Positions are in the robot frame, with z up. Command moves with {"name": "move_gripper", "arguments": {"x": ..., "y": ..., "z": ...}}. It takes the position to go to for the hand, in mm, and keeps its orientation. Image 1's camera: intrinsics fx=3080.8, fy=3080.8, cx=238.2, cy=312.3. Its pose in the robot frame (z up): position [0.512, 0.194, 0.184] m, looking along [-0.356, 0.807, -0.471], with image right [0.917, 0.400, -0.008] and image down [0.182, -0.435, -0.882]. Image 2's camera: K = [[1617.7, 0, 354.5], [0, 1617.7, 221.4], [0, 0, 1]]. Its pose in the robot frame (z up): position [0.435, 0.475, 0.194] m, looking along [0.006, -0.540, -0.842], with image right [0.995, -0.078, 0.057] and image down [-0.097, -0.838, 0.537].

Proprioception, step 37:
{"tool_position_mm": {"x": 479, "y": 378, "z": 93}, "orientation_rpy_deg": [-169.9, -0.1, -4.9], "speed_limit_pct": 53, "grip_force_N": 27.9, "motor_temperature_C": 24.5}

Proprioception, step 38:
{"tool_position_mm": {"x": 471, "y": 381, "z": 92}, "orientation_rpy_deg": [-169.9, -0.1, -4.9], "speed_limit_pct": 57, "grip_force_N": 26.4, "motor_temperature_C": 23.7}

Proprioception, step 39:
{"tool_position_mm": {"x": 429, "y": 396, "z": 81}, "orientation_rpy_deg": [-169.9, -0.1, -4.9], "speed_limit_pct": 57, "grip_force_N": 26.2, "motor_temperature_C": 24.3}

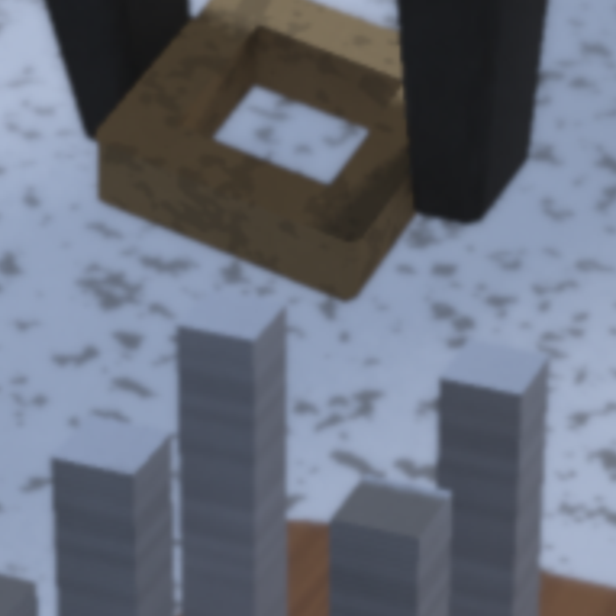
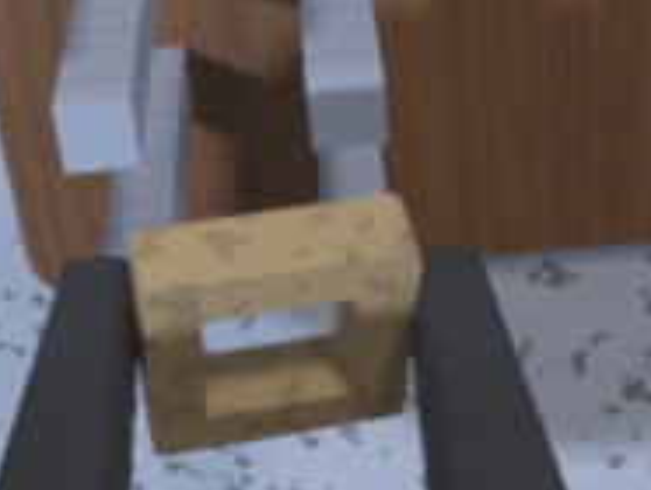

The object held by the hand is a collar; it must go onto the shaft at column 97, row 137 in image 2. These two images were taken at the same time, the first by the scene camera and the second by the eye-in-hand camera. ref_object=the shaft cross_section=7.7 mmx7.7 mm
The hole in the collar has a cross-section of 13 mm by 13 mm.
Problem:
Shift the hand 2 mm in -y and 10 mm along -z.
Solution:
{"name": "move_gripper", "arguments": {"x": 429, "y": 394, "z": 71}}
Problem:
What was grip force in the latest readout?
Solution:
26.2 N
